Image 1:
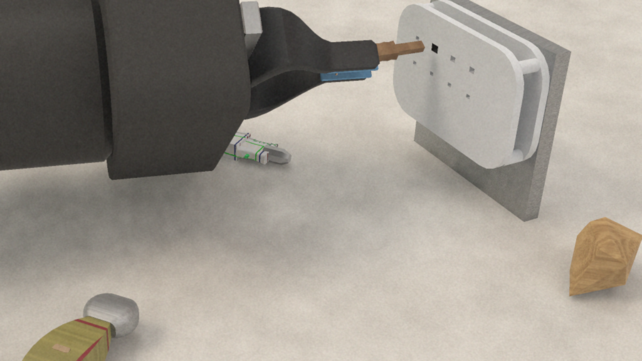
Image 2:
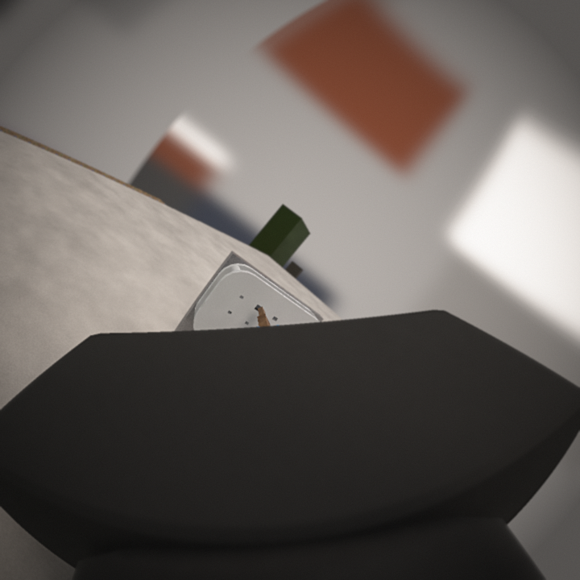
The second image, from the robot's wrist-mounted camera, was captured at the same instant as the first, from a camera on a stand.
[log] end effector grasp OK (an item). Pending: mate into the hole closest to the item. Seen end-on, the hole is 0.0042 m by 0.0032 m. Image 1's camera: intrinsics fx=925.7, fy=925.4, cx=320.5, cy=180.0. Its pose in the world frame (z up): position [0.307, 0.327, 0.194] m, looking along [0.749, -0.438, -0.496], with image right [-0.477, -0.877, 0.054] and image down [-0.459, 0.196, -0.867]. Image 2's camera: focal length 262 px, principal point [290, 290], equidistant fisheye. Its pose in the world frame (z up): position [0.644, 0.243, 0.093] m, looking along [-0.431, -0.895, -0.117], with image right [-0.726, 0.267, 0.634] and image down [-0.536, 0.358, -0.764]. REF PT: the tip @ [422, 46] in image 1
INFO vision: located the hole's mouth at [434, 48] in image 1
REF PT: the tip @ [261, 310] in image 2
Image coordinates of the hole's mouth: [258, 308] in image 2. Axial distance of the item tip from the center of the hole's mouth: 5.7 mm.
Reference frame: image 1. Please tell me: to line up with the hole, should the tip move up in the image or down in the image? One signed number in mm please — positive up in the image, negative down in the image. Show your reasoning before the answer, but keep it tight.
Tip at [422, 46], hole at [434, 48]
Gap along the axis ≈ 5.7 mm
Pushed straight in, it lands at [434, 44]
Its miss has a component of 4.3 px up in the image
Scale that way ≈ 2.51 px/mm
Offset = 4.3 / 2.51 = 1.7 mm
Answer: -1.7

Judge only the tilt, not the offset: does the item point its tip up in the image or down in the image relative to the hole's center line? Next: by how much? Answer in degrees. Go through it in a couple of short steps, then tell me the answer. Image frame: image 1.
Tip at [422, 46]
10 mm back along its center line: [400, 49]
If it were straight, that would be at [401, 49]
The difference has a component of 0.6 px up in the image
At about 2.55 px/mm, that's 0.6 / 2.55 = 0.2 mm
Its back end leans asin(0.2 / 10) = 1° that way, so its tip points down in the image
Answer: 1 deg down

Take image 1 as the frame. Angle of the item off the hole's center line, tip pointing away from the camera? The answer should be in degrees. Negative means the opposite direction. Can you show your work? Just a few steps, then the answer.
If it were straight, the item would be seen about 55° from end-on
It's seen about 62° from end-on
Its back end leans 62 - 55 = 7° away from the camera, so its tip points towards the camera
Answer: -7

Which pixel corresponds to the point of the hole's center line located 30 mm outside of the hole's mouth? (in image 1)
[372, 59]

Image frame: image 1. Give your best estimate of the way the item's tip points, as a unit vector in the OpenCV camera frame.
[0.92, -0.18, 0.36]

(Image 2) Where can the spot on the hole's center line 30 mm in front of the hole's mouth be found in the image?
[270, 337]

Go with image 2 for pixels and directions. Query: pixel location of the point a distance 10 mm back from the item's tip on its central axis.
[263, 318]

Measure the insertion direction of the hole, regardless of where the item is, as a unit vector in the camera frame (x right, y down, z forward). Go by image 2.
[-0.28, -0.37, 0.88]

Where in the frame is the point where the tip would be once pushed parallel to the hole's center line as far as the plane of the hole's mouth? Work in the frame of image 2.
[259, 305]

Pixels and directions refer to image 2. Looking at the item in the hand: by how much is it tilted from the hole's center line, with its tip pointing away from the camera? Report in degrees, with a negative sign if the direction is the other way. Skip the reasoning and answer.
5

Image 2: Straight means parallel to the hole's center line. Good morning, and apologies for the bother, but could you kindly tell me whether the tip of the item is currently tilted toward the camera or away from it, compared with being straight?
Away
